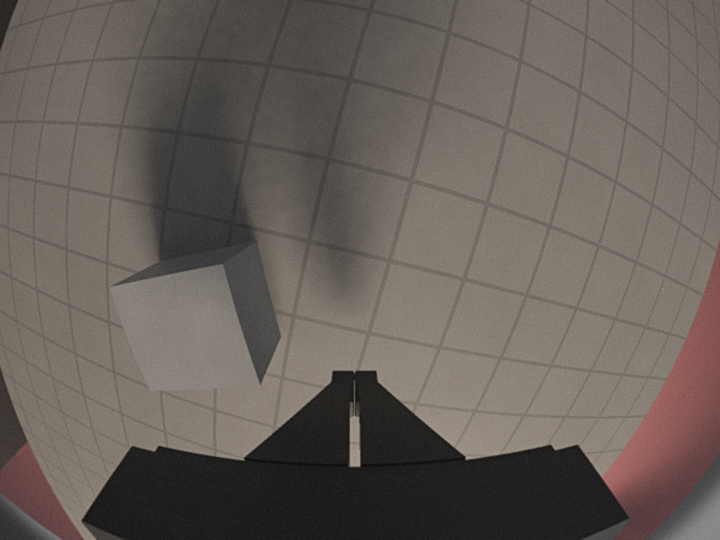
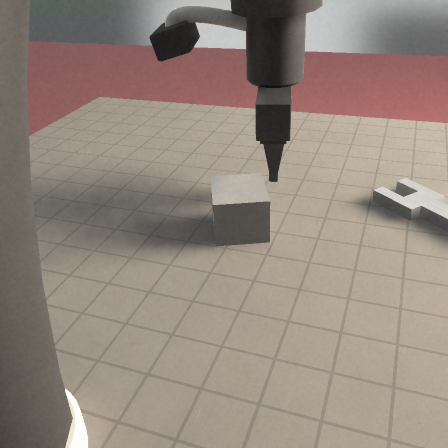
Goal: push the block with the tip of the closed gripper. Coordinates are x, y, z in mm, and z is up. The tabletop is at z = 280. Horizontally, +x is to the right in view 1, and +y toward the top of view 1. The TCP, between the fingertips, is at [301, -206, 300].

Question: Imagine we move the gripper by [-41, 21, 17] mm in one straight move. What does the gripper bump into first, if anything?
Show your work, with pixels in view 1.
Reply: Path of the gripper's tip: [354, 378] to [250, 356]
Height above the table: 20 mm to 37 mm
After 28 mm, a finger hits the block at [260, 385].
Answer: The block

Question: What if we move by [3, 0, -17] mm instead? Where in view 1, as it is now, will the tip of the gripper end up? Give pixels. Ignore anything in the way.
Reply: [359, 358]
